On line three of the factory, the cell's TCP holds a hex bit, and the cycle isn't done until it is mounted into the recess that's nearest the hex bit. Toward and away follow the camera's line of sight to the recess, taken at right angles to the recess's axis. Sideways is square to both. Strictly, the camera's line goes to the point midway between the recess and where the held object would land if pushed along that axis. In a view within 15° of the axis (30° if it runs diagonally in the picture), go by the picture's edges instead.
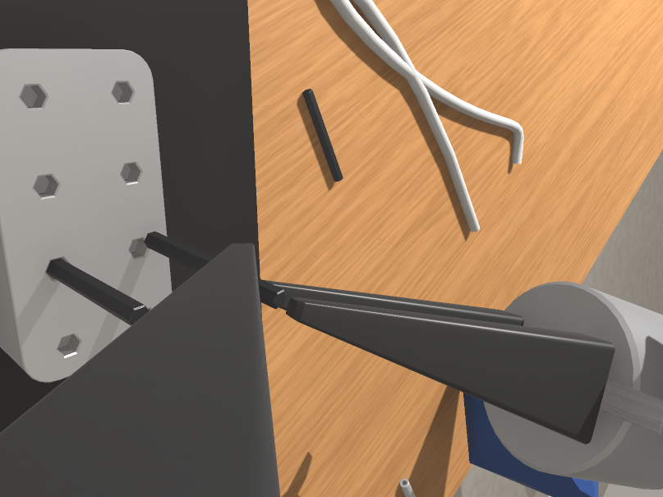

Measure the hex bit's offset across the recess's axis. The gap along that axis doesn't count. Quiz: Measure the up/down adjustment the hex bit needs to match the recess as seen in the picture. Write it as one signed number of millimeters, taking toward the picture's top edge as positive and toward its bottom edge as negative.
-4 mm

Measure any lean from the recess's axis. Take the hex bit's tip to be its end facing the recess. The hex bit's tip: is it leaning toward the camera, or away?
toward

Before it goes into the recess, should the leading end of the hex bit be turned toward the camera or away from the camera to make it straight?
away

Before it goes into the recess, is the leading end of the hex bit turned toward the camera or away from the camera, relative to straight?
toward

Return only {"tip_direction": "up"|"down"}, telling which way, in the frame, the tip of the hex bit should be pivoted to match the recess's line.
{"tip_direction": "down"}

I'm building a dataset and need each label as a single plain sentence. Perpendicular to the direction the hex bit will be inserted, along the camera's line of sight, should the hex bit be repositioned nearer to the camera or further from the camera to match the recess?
It should be repositioned nearer to the camera.

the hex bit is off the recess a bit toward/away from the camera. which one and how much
away, 1 mm

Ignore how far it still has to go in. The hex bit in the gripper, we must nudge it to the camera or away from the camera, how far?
To the camera, 1 mm.
